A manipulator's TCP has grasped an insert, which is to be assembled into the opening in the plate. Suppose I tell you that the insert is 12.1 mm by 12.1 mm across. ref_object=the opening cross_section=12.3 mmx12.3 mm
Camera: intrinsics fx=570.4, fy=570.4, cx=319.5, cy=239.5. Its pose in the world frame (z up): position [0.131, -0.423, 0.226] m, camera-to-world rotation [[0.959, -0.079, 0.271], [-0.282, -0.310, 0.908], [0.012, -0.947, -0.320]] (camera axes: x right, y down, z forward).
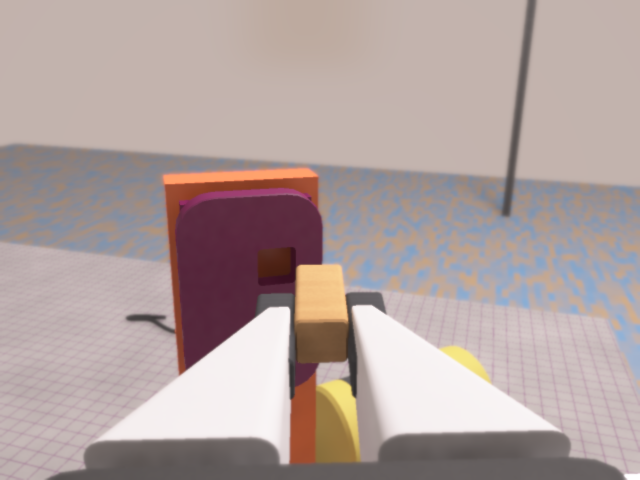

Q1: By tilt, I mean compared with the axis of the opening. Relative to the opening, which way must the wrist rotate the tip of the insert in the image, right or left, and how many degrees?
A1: Left, 15.0 degrees
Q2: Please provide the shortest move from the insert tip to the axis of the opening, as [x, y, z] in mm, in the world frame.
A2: [-5.3, 0.0, -5.5]
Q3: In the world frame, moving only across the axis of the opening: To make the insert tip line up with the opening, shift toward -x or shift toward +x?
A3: -x
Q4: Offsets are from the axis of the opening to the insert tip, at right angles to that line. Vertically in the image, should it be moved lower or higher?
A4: Lower
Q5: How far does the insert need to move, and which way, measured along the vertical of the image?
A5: 5 mm toward the bottom
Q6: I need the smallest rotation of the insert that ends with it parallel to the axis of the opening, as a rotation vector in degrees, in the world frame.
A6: [-7, 0, 15]
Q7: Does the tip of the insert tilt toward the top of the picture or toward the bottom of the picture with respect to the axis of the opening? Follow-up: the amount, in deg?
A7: 7.1° up
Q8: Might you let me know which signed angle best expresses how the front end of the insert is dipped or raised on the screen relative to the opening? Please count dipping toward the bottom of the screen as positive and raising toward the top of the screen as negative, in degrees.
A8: -7.1°
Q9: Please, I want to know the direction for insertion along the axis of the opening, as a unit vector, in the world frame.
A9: [0.00, 1.00, 0.00]
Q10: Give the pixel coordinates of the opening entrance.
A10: (276, 266)
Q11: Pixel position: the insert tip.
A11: (319, 283)
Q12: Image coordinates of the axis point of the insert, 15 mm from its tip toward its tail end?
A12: (320, 314)
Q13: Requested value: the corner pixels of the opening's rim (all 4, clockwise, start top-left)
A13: (257, 249), (295, 246), (295, 282), (258, 286)
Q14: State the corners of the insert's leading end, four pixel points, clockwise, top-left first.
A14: (297, 265), (340, 265), (339, 301), (298, 301)
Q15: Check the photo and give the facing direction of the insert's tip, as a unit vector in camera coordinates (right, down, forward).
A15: [-0.02, -0.44, 0.90]
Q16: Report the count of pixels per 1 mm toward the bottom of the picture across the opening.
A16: 2.9
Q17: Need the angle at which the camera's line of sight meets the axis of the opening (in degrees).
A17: 24.3
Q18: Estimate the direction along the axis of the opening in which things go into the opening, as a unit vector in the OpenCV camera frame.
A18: [-0.28, -0.31, 0.91]
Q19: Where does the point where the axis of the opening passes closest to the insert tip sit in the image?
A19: (300, 304)
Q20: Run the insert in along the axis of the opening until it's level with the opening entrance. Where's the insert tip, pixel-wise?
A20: (293, 248)
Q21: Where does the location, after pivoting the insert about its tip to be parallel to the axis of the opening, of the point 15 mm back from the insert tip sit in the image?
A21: (336, 307)
